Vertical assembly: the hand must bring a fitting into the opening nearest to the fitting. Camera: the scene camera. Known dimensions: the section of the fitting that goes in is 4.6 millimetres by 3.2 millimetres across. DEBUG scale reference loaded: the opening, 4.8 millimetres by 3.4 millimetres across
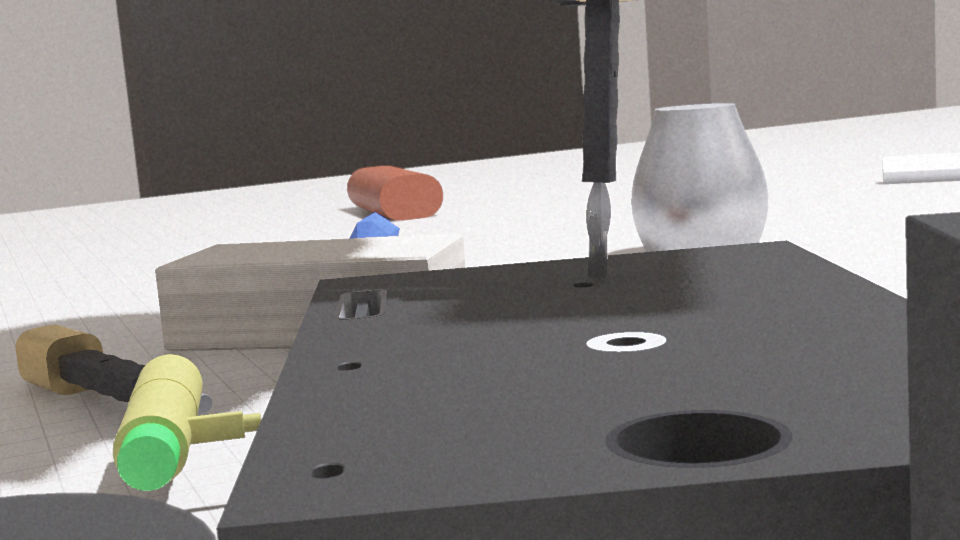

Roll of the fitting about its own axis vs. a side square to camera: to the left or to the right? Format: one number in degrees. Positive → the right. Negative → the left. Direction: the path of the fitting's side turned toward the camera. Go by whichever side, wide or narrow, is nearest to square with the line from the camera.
-12

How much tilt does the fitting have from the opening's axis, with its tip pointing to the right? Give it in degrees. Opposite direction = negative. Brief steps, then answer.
Tip at (597, 276)
30 mm back along its center line: (600, 113)
If it were straight, that would be at (587, 114)
The difference has a component of 13.2 px to the right
At about 5.52 px/mm, that's 13.2 / 5.52 = 2.4 mm
Its back end leans asin(2.4 / 30) = 5° that way, so its tip points to the left
=> -5

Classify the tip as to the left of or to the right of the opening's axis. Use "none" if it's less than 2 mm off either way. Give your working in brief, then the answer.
Tip at (597, 276), opening at (583, 284)
Gap along the axis ≈ 1.1 mm
Pushed straight in, it lands at (597, 282)
Its miss has a component of 14.5 px to the right
Scale that way ≈ 5.42 px/mm
Offset = 14.5 / 5.42 = 2.7 mm
=> right

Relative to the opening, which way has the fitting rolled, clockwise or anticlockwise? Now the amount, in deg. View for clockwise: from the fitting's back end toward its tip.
clockwise, 20 degrees

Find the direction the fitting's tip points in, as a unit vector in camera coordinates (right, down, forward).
[-0.01, 0.99, 0.12]

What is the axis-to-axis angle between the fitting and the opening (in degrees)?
6 degrees
